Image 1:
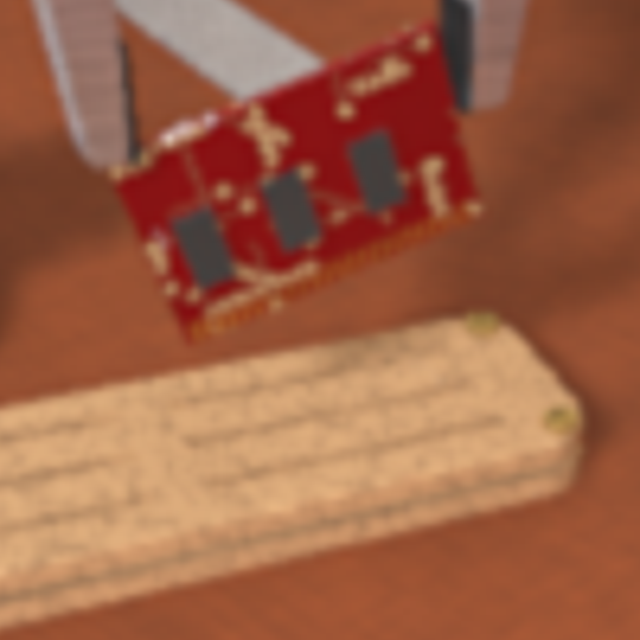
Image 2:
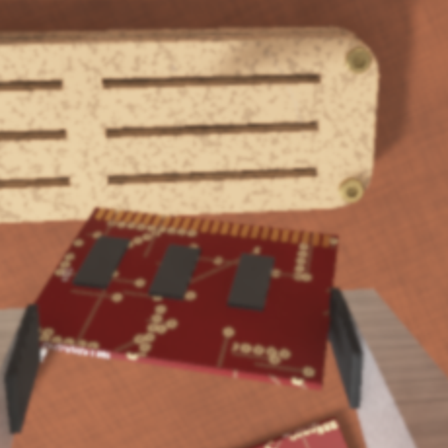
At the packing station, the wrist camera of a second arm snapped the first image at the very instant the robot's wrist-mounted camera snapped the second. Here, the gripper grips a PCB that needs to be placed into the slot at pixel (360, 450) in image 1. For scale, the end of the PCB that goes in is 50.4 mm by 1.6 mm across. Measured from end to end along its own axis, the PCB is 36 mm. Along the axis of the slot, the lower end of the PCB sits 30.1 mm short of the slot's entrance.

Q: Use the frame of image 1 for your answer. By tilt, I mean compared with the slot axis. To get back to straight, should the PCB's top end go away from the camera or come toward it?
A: Away
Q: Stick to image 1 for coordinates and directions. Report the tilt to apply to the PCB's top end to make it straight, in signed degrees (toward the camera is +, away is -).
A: -12°
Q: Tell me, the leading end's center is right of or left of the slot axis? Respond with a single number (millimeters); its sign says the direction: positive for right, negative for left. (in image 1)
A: -2.8
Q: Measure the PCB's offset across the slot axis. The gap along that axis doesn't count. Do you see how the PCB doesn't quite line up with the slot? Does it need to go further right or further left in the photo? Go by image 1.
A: It needs to go further right.
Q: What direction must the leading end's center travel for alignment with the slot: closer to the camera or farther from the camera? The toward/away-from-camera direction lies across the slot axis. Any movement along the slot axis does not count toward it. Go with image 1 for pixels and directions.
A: closer
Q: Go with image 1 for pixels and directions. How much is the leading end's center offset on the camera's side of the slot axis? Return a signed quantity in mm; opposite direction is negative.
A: -3.9
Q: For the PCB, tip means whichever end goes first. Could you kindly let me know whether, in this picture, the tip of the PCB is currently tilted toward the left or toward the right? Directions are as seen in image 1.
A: The tip is tilted toward the right.
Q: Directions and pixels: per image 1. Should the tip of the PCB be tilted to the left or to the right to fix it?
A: The tip should be tilted to the left.
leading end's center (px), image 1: [336, 278]
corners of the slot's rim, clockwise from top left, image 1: [206, 479], [499, 414], [506, 423], [210, 489]
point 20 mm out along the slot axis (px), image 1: [356, 346]
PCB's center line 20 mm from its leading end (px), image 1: [301, 178]
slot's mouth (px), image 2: [214, 176]
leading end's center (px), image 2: [214, 223]
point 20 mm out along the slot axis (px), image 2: [218, 217]
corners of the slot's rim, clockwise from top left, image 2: [107, 175], [318, 167], [317, 177], [107, 185]
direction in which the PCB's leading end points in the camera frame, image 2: [0.18, -0.41, 0.90]
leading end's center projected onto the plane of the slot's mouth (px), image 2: [207, 159]
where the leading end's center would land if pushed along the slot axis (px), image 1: [342, 438]
